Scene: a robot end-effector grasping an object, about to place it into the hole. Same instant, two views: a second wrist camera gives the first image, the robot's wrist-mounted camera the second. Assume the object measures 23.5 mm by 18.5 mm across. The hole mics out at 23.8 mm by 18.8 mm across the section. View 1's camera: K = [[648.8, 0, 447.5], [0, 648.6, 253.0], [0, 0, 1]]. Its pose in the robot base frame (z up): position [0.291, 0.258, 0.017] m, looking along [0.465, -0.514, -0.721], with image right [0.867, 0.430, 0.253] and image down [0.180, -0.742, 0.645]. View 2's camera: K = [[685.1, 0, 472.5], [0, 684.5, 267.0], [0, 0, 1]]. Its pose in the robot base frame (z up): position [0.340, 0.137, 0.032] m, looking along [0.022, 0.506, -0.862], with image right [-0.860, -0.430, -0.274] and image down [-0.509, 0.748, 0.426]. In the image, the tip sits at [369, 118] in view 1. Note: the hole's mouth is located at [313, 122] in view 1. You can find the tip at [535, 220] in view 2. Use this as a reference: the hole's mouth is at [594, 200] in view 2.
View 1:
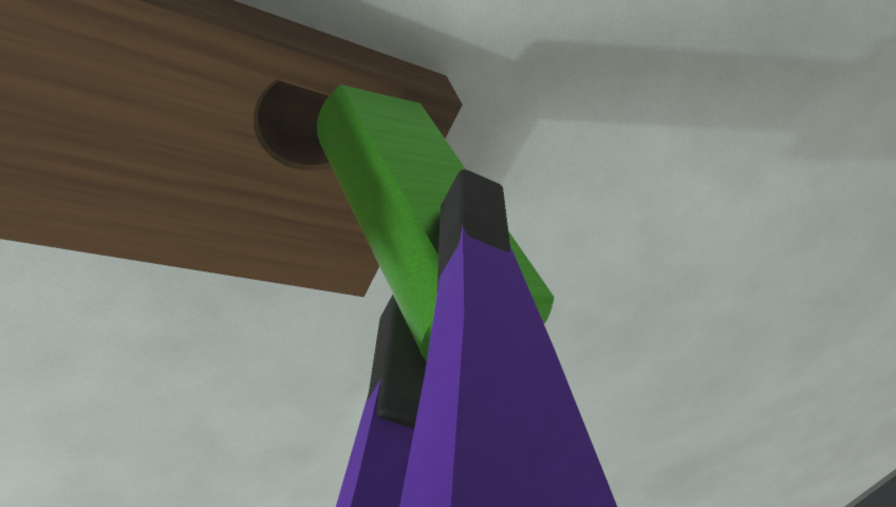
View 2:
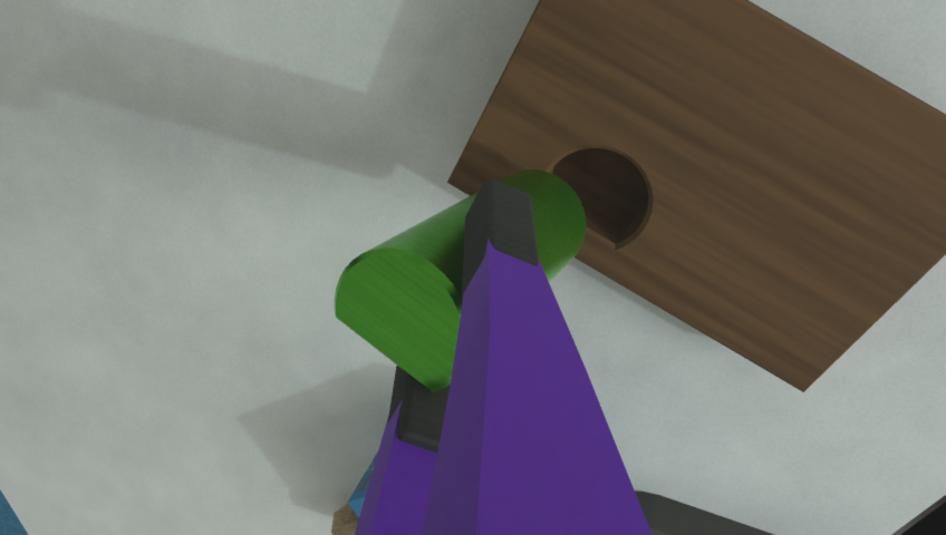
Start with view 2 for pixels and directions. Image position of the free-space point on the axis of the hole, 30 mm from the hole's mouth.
[574, 255]

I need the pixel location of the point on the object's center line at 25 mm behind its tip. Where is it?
[491, 254]

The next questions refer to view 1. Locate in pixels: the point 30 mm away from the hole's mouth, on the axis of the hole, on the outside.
[329, 200]

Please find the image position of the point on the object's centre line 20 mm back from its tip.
[401, 174]

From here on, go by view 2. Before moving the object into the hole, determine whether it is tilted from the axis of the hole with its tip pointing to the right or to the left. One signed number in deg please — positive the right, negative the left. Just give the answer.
+10

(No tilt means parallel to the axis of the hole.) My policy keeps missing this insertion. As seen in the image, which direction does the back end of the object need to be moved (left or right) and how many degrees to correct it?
Right, 10 degrees

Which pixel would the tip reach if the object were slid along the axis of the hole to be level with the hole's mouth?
[542, 209]

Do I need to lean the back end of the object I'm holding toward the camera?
No.

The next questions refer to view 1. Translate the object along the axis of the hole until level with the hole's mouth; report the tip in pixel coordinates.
[363, 102]

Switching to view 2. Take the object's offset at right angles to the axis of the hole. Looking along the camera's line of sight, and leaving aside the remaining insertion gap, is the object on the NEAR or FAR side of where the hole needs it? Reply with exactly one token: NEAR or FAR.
FAR

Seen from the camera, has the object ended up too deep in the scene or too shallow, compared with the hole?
Too deep

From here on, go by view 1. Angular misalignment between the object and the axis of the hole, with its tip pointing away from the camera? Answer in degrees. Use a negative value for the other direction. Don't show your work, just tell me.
-7

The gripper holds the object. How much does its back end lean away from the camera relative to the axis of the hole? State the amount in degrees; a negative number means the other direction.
+7

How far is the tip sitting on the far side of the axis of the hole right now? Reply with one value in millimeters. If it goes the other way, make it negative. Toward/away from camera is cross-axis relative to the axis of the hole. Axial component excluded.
-2

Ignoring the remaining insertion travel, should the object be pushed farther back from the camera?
Yes.
